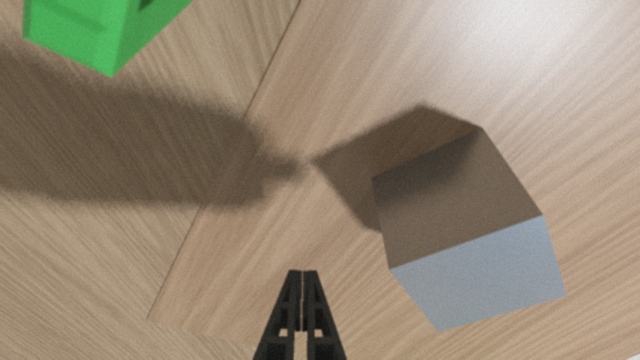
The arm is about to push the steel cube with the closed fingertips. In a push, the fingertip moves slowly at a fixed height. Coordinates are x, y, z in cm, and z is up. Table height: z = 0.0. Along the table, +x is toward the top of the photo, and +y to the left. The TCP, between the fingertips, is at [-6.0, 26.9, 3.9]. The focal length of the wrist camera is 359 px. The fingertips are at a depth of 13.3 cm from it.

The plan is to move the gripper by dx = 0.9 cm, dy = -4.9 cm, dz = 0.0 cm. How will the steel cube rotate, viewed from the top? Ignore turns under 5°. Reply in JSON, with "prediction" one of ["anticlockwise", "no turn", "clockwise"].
{"prediction": "clockwise"}

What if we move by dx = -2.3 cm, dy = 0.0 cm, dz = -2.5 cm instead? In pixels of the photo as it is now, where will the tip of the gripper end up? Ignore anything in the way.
[305, 260]

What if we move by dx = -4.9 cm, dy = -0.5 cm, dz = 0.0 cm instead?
[317, 342]

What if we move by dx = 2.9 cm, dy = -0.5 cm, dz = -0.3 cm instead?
[315, 216]

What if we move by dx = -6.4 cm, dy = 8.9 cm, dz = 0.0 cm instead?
[121, 358]

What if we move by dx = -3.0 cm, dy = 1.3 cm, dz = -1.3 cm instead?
[275, 293]

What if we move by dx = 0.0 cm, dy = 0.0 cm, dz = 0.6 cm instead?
[302, 291]

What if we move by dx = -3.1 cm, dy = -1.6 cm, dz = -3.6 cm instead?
[338, 252]
